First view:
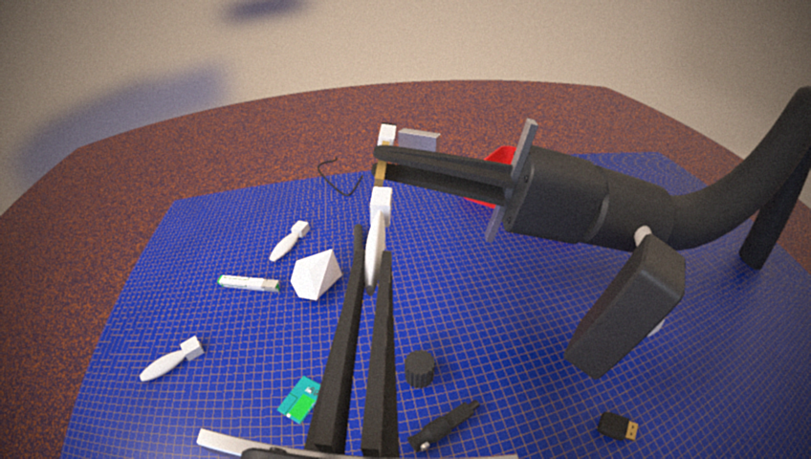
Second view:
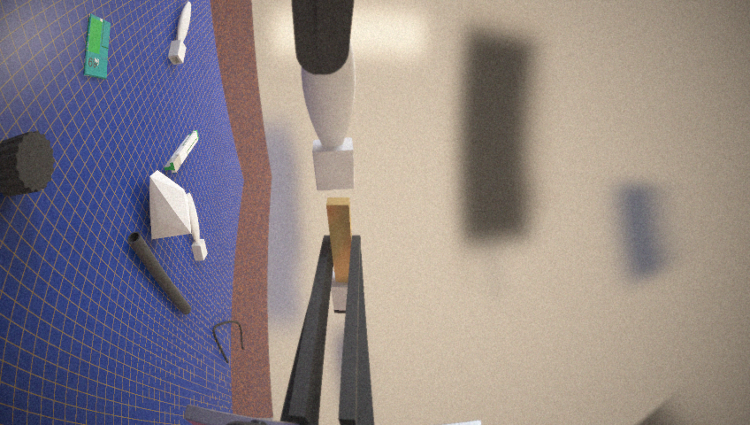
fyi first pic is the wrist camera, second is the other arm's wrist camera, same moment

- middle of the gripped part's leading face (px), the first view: (382, 197)
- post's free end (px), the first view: (378, 185)
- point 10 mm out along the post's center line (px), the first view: (376, 195)
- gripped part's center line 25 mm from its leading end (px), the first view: (378, 225)
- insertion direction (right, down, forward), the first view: [0.03, -0.64, 0.77]
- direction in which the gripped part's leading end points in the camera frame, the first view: [0.03, -0.64, 0.77]
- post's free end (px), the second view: (338, 201)
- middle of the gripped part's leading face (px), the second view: (335, 182)
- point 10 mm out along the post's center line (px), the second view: (336, 181)
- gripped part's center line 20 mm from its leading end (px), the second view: (332, 137)
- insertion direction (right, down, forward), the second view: [-0.01, 0.77, 0.64]
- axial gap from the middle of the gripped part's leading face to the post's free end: 12.1 mm
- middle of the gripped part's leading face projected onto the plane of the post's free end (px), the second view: (337, 206)
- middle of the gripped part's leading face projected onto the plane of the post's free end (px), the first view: (384, 186)
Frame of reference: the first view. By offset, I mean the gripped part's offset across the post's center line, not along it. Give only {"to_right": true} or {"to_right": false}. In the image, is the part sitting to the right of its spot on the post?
{"to_right": true}
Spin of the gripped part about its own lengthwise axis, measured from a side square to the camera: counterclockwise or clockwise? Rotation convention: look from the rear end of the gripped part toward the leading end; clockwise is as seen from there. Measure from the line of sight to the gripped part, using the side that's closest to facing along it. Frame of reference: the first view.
counterclockwise
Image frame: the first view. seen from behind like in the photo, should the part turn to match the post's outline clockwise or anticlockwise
clockwise
